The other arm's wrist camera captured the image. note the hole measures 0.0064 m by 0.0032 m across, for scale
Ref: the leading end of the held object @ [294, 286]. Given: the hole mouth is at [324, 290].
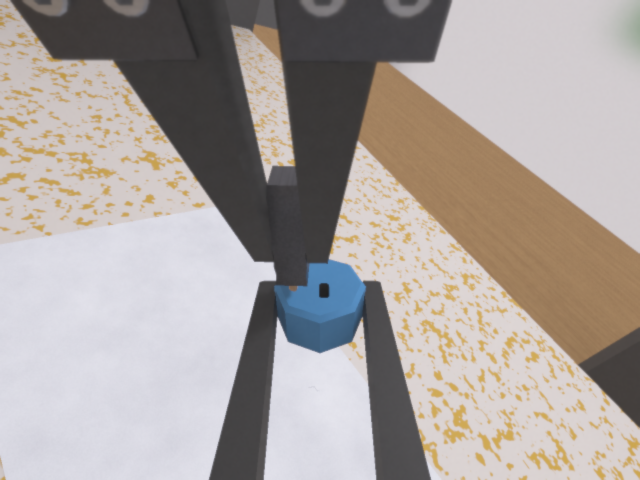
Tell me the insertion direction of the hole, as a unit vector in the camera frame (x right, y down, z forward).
[0.00, 0.79, 0.62]
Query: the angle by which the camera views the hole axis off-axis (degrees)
44 degrees
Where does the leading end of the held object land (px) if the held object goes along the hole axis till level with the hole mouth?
[294, 290]
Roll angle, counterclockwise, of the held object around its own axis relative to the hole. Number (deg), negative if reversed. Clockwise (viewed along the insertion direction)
-2
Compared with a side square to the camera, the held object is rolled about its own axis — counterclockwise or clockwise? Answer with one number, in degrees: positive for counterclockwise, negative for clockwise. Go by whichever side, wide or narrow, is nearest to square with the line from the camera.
-8
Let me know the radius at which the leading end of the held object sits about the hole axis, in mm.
9.2 mm
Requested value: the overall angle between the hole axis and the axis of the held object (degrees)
1 degree
